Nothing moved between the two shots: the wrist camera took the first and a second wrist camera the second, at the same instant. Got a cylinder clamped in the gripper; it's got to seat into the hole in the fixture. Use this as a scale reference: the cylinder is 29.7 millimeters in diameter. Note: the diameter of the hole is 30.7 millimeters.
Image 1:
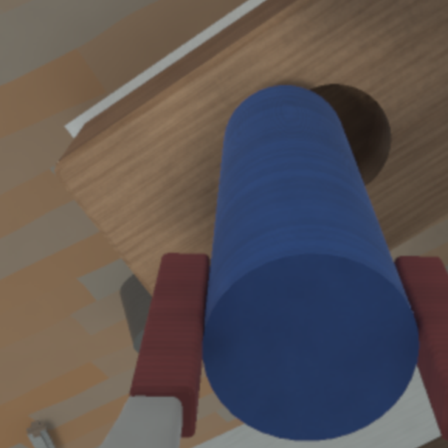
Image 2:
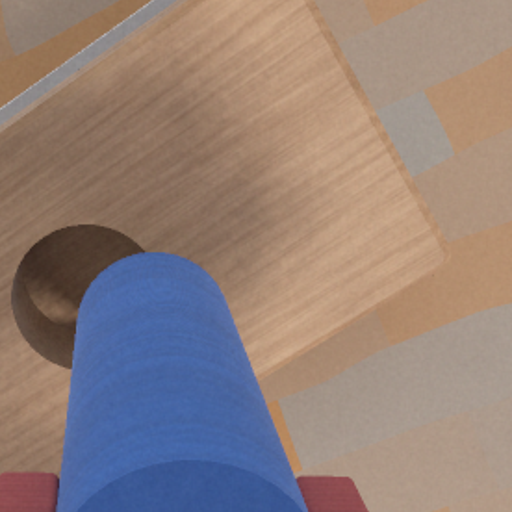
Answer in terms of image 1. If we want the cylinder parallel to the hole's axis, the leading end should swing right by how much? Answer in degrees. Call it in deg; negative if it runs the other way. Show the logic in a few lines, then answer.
Leading end at (283, 144)
50 mm back along its center line: (293, 222)
If it were straight, that would be at (293, 222)
The difference has a component of 0.0 px right
At about 5.28 px/mm, that's 0.0 / 5.28 = 0.0 mm
Its rear end leans asin(0.0 / 50) = 0° that way
Answer: 0
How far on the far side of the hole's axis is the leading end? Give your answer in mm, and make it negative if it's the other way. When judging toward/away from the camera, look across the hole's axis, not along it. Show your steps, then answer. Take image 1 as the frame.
Image 1: leading end at (283, 144), hole at (332, 141)
Image 2: leading end at (153, 327), hole at (86, 299)
Let g be the gap along the axis, d the offset away from image 1's camera, and s the offset to the right in image 1
s ≈ -12.1 mm
In image 1 it looks -3.1 mm out along the axis: 0.31 g + 0.95 d + 0.09 s = -3.1
In image 2 it looks 4.2 mm out along the axis: 0.26 g - 0.91 d + 0.31 s = 4.2
Solving: g = 10.8 mm, d = -5.6 mm
Answer: -5.6
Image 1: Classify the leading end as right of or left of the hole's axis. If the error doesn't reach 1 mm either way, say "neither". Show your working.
Leading end at (283, 144), hole at (332, 141)
Gap along the axis ≈ 10.8 mm
Pushed straight in, it lands at (282, 132)
Its miss has a component of 46.8 px left
Scale that way ≈ 3.87 px/mm
Offset = 46.8 / 3.87 = 12.1 mm
Answer: Left
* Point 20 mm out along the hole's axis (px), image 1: (340, 166)
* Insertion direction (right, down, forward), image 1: [-0.01, -0.37, 0.93]
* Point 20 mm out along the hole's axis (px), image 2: (84, 328)
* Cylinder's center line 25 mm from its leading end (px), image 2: (158, 369)
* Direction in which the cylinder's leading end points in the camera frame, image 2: [-0.01, -0.37, 0.93]
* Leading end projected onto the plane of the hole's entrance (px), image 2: (151, 312)
